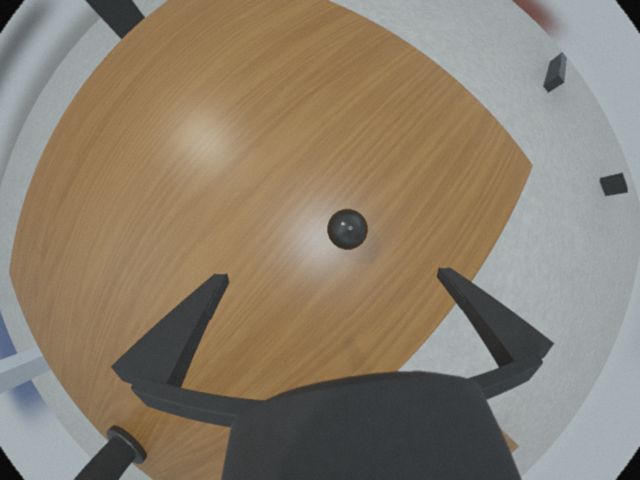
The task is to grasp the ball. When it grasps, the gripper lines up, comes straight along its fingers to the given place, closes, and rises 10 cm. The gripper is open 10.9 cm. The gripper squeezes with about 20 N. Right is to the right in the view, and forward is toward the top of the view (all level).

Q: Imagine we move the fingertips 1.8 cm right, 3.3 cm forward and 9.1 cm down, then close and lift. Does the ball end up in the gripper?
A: Yes.
